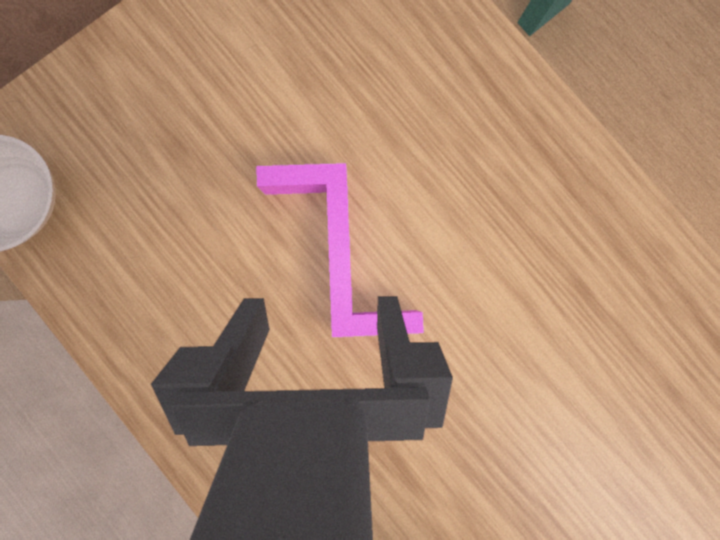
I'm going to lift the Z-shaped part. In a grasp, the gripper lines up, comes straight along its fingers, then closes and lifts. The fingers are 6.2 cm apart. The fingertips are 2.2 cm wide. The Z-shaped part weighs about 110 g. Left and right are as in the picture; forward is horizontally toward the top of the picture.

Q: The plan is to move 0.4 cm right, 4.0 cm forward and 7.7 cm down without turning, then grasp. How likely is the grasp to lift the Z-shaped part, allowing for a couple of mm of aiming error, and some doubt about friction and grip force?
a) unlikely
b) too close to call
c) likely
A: a

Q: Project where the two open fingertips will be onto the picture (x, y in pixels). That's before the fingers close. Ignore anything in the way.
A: (301, 256) and (373, 255)

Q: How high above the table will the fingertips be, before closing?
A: 3.2 cm

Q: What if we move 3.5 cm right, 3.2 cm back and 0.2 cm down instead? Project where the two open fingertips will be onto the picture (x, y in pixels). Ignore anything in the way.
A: (329, 367) and (437, 365)

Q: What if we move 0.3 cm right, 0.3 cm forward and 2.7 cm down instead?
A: (285, 303) and (377, 302)

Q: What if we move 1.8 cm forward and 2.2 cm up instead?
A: (254, 279) and (380, 278)

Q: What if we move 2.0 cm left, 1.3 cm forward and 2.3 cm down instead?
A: (248, 288) and (343, 287)

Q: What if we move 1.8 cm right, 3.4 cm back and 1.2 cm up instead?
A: (294, 380) and (413, 378)

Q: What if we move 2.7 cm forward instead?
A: (268, 265) and (376, 264)

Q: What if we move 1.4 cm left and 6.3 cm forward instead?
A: (246, 202) and (353, 201)

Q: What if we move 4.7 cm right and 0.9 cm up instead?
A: (350, 313) and (464, 311)
